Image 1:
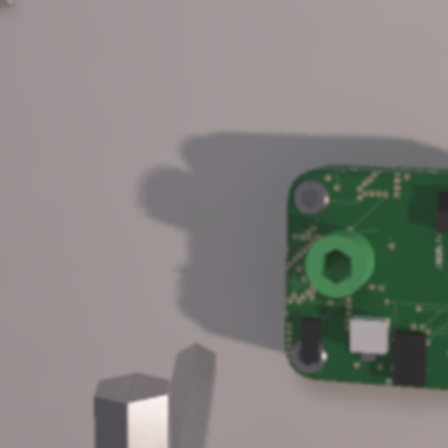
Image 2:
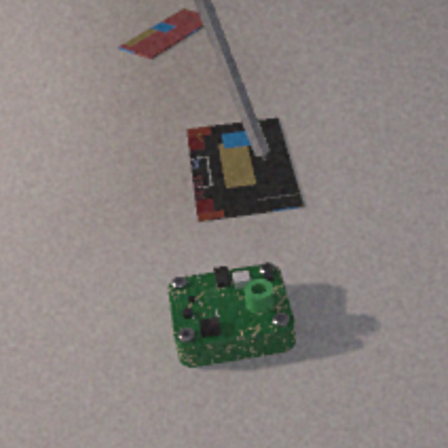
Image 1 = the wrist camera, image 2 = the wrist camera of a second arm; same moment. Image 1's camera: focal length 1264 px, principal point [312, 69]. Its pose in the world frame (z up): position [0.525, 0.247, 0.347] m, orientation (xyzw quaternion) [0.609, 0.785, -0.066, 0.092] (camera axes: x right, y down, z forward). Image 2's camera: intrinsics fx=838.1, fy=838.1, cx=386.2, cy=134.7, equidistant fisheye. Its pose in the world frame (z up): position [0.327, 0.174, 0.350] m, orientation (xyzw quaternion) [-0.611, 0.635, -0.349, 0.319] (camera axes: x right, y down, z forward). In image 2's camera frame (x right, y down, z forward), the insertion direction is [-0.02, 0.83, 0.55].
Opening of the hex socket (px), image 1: [335, 266]
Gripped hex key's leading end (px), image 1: [196, 362]
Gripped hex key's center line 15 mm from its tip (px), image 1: [189, 403]
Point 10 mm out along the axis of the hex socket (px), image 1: [324, 275]
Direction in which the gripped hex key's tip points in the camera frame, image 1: [-0.03, -0.13, 0.99]
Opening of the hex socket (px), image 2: [258, 288]
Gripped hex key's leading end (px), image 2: [262, 152]
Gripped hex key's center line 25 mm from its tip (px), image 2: [239, 94]
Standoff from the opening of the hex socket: 0.065 m
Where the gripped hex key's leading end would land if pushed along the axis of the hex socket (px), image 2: [273, 279]
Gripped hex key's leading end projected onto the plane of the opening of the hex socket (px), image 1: [301, 284]

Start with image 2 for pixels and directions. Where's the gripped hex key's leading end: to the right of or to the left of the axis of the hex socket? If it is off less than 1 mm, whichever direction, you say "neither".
Right

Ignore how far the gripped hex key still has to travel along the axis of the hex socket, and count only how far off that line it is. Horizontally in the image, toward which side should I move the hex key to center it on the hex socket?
The left.

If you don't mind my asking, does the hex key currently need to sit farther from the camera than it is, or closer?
closer

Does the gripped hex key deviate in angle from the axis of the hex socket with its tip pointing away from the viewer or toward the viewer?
Toward

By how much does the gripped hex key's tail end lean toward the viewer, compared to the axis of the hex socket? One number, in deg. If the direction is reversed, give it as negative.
-5
